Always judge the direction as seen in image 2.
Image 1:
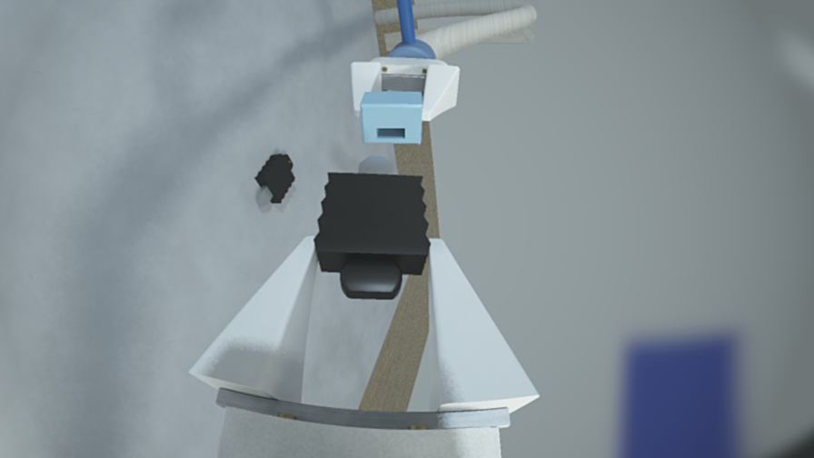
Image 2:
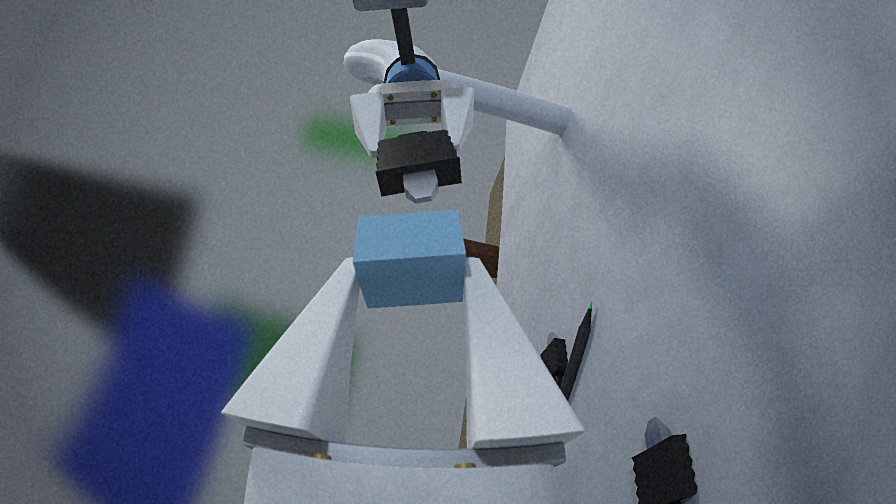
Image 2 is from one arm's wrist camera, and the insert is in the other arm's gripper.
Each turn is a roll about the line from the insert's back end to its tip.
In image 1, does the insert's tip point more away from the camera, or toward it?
Away
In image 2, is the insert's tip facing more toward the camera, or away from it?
Toward
